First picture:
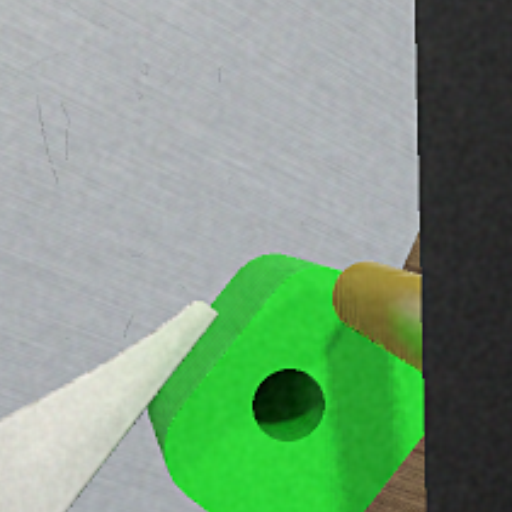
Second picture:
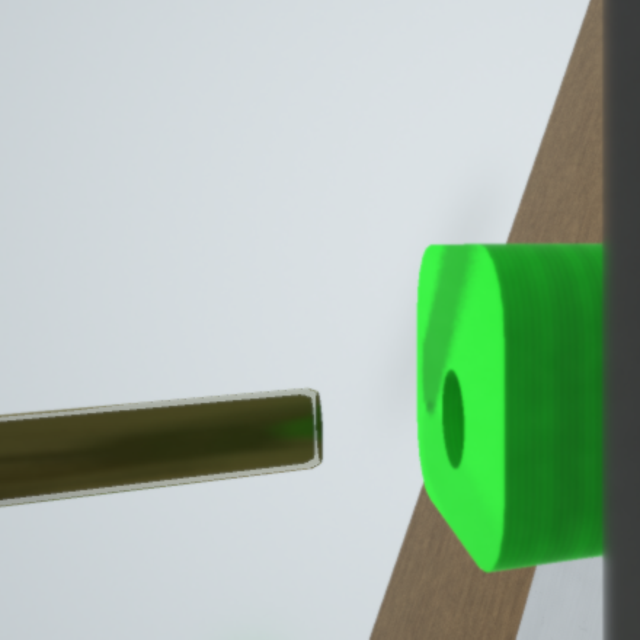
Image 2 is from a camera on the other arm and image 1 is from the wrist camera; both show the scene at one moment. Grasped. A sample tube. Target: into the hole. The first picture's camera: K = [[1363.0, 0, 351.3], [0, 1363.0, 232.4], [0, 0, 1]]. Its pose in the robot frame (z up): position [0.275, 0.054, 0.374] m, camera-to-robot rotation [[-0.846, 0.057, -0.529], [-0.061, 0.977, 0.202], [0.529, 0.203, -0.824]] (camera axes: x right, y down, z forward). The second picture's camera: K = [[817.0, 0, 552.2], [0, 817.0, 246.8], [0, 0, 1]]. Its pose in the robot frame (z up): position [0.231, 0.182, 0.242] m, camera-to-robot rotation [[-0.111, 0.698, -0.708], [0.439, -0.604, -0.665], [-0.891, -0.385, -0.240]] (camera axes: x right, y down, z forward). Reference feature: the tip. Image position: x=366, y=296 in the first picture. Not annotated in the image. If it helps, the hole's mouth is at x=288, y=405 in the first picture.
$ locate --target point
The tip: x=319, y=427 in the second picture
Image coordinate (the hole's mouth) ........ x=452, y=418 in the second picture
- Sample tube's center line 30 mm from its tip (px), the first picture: x=417, y=319
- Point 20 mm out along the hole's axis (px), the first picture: x=315, y=431
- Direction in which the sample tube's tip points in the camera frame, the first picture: [-0.16, -0.03, 0.99]
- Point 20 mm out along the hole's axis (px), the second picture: x=235, y=434
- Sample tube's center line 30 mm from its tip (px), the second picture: x=7, y=459
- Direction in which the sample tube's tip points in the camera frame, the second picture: [0.93, -0.03, 0.37]
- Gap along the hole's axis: 11.5 mm
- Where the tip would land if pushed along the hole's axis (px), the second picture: x=419, y=419
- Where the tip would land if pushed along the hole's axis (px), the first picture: x=348, y=290

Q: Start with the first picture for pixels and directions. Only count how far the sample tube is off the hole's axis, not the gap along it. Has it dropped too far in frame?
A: No

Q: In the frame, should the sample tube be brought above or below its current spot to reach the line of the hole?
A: Below

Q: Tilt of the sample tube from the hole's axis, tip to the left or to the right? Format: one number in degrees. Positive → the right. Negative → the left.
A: 2

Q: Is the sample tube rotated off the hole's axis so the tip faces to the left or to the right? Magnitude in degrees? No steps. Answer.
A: Right, 2°

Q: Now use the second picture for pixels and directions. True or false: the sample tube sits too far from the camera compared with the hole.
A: True
